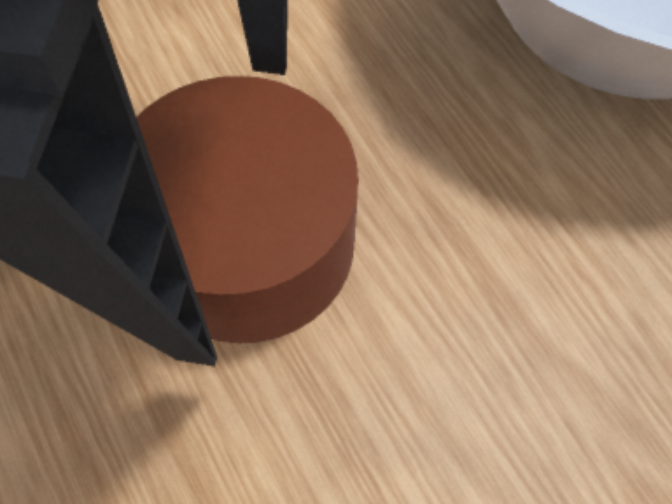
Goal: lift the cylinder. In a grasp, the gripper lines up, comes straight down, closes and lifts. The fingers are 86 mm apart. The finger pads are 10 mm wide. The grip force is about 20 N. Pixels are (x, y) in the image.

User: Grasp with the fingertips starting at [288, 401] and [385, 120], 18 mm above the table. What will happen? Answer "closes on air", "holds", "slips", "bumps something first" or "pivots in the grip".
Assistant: slips
